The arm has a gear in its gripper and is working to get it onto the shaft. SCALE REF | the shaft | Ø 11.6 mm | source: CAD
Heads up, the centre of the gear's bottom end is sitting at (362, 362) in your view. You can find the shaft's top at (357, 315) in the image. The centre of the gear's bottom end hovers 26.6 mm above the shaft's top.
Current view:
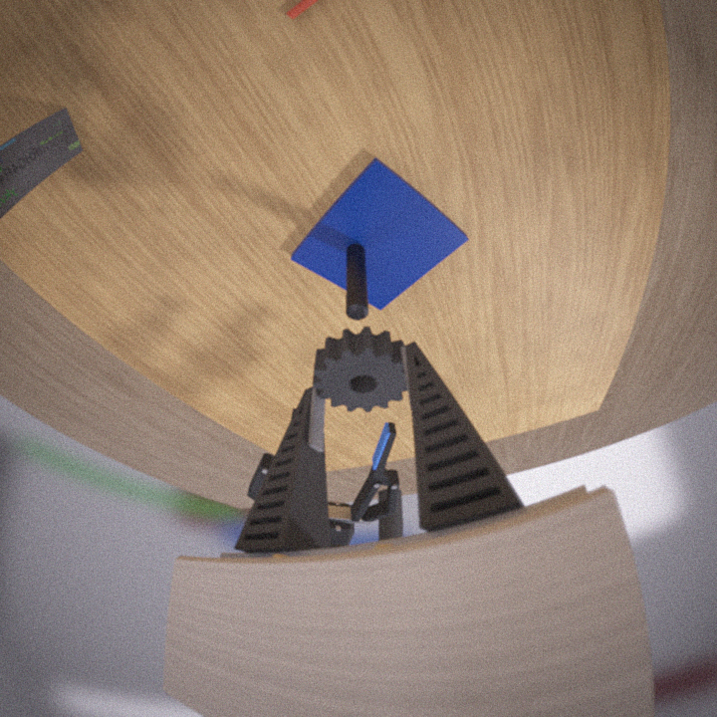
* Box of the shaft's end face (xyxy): [349, 310, 365, 320]
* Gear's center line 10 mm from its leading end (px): (362, 379)
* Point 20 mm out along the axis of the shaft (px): (358, 347)
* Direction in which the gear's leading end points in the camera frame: [-0.02, -0.73, 0.68]
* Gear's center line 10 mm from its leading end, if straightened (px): (362, 381)
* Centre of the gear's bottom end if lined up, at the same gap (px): (358, 359)
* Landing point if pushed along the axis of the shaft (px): (360, 318)
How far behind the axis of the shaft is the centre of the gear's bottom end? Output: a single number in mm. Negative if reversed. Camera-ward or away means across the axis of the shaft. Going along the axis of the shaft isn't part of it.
2
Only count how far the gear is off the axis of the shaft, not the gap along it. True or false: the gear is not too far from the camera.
False
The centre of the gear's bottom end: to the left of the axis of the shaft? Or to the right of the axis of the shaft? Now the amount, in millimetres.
2 mm right
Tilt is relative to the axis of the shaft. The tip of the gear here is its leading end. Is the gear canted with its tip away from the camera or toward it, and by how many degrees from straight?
Tip away from the camera, 7°
